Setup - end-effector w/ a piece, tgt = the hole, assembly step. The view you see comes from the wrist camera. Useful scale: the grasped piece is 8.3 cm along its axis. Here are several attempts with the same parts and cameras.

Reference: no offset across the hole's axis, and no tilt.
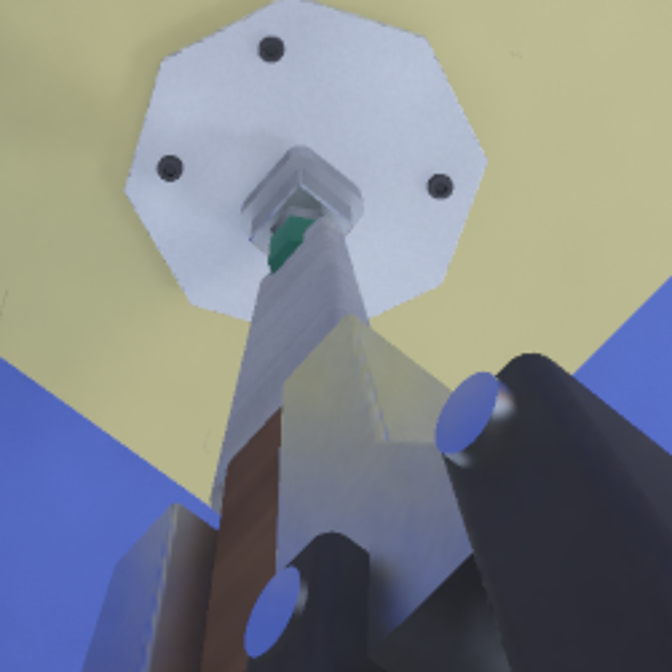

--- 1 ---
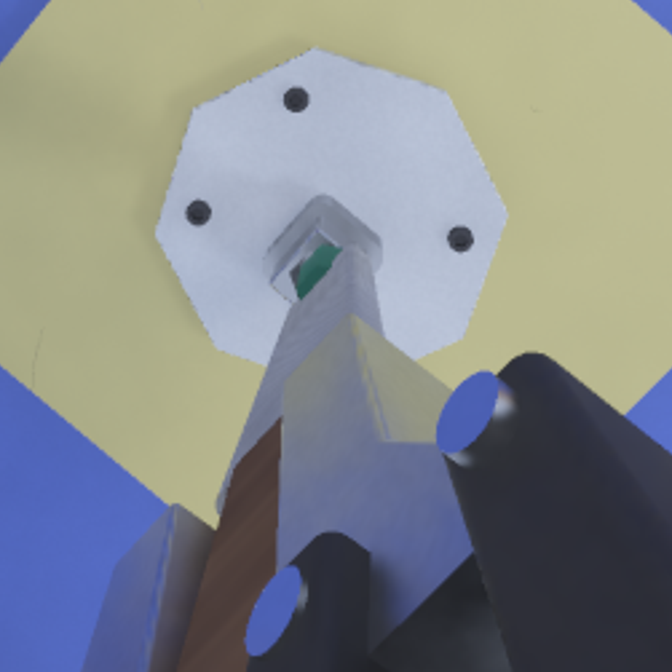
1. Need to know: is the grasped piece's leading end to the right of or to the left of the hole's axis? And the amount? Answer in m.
0.002 m right
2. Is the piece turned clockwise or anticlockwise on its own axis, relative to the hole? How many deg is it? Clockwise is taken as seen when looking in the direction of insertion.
0°
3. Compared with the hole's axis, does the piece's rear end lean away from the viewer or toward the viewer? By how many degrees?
0°
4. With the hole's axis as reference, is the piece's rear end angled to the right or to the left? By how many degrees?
0°
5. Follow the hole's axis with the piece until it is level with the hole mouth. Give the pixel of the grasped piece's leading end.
(334, 258)

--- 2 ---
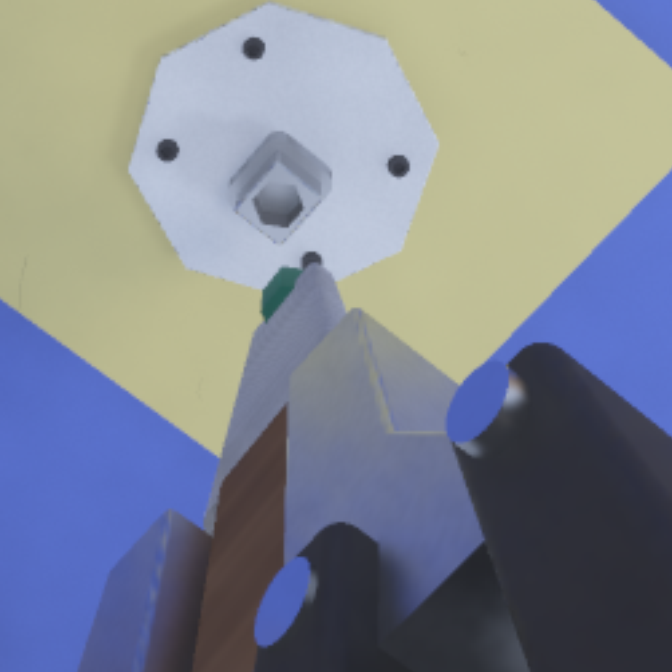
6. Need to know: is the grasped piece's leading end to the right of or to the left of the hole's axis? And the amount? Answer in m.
0.003 m right
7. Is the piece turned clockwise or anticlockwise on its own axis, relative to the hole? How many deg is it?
1° anticlockwise
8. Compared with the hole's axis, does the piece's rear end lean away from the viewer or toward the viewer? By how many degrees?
8° toward
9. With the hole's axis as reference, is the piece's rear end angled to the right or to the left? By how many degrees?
0°
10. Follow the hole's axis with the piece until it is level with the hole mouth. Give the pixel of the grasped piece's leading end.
(295, 219)

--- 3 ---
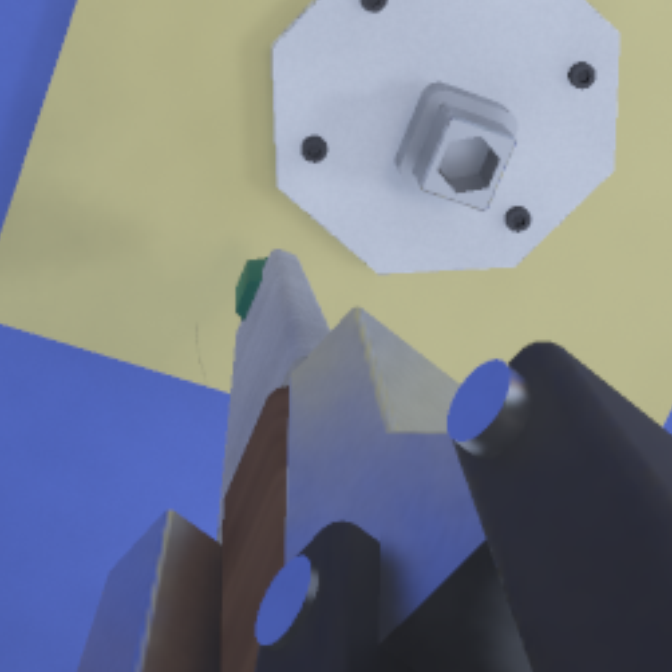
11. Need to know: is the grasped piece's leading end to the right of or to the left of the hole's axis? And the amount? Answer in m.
0.033 m left
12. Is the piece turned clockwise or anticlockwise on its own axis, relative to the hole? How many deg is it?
3° clockwise
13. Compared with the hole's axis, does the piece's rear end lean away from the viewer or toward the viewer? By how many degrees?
5° toward
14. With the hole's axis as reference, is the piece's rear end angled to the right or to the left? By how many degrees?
4° right
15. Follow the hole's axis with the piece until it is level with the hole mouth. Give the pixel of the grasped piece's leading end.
(265, 280)

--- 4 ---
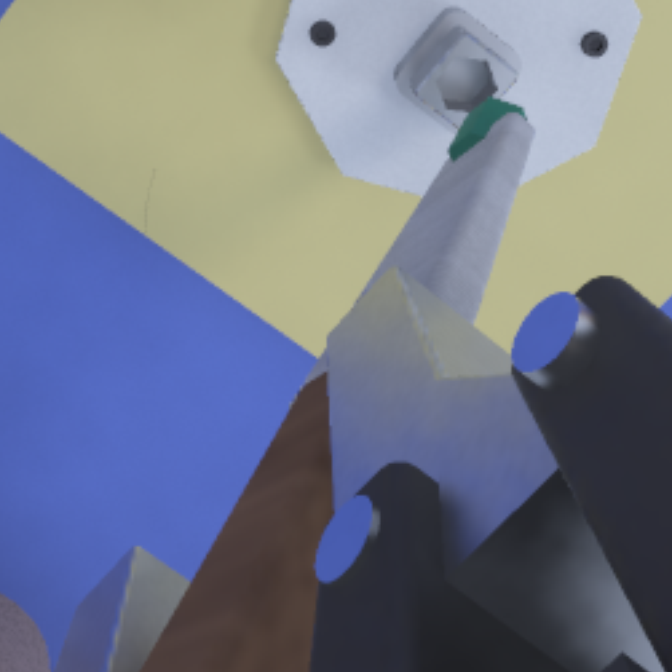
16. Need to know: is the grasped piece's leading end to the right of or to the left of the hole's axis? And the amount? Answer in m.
0.002 m right
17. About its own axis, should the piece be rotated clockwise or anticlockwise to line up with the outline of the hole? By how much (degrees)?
2° anticlockwise
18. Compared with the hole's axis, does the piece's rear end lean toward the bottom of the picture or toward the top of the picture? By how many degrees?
18° down
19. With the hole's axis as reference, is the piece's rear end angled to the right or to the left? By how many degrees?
26° left
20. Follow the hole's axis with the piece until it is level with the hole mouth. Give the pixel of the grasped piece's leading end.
(480, 96)
